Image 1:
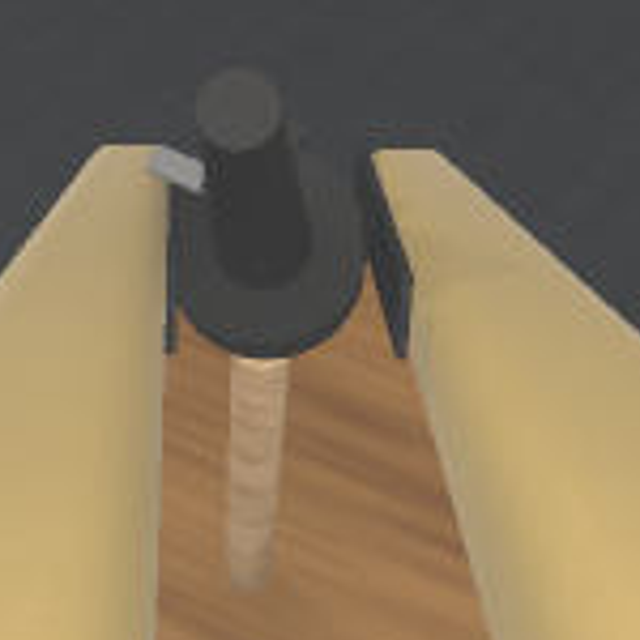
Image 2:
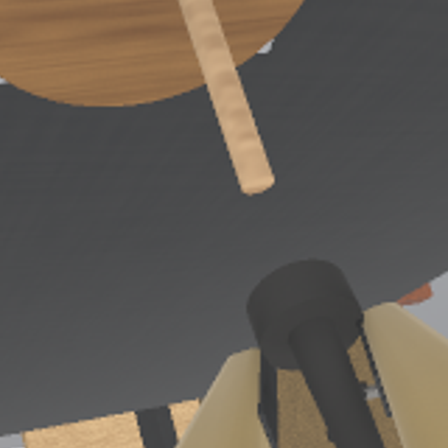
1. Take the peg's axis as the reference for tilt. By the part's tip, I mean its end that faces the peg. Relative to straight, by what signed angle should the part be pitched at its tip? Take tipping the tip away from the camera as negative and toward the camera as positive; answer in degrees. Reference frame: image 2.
+22°
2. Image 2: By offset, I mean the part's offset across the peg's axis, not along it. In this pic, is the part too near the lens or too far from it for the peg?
Too near
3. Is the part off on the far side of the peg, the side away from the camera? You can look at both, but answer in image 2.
No
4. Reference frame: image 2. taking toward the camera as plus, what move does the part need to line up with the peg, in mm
-7.2 mm
